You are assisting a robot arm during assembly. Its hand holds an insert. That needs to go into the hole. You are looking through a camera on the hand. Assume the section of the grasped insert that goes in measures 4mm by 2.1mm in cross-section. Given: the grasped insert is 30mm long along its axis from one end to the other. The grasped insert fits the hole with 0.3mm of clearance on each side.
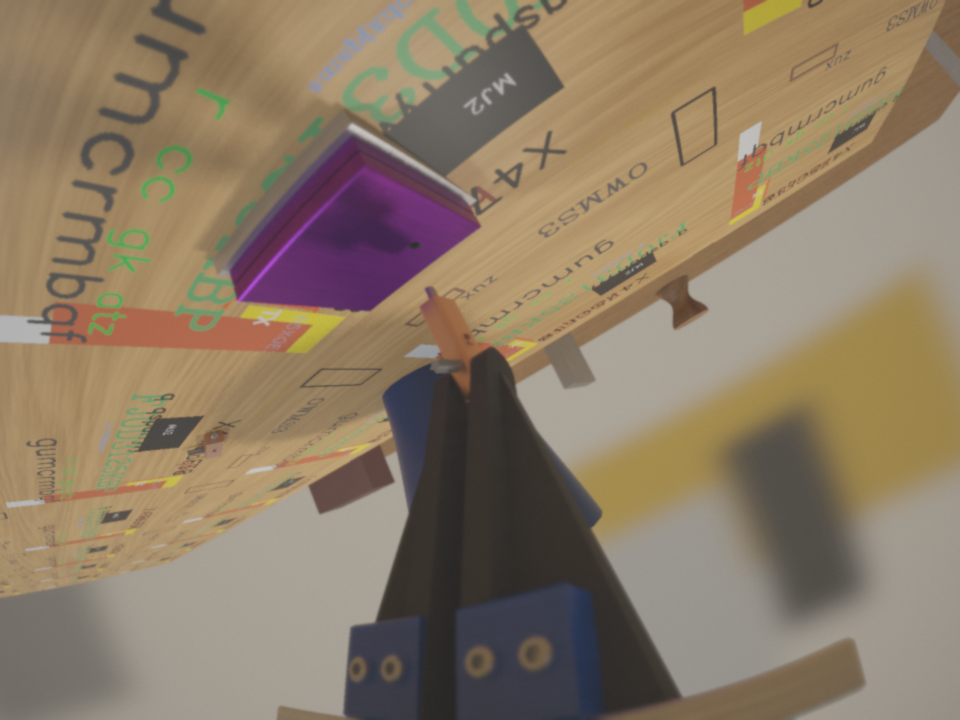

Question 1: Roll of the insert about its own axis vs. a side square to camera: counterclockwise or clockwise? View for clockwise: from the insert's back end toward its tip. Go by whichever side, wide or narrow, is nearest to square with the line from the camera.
Counterclockwise

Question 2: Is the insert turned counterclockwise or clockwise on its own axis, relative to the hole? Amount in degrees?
Unclear from this view: somewhere between 14 degrees clockwise and 16 degrees counterclockwise. A closer look or another angle would help.

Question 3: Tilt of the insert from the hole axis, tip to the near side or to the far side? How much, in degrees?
Far side, 4 degrees

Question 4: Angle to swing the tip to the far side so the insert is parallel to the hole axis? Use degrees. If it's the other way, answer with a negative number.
-4

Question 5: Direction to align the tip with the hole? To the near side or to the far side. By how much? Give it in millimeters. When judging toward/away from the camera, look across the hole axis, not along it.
Near side, 4.0 mm

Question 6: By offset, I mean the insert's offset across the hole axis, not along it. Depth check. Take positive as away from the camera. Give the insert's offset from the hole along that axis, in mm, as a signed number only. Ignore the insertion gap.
+4.0

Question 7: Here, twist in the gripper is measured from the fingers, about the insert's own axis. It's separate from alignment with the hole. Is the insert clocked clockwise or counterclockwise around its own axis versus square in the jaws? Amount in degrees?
Unclear from this view: somewhere between 26 degrees clockwise and 4 degrees counterclockwise. I'd look again from closer, or from another side.

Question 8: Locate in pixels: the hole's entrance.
[415, 245]

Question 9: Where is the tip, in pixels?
[429, 288]

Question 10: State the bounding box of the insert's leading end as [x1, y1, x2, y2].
[424, 286, 434, 291]

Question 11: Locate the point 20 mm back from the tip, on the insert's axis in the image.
[464, 357]

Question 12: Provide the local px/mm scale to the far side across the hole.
1.8

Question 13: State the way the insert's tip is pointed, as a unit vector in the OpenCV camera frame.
[-0.45, -0.86, 0.24]

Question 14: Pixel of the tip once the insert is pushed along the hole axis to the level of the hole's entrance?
[412, 254]
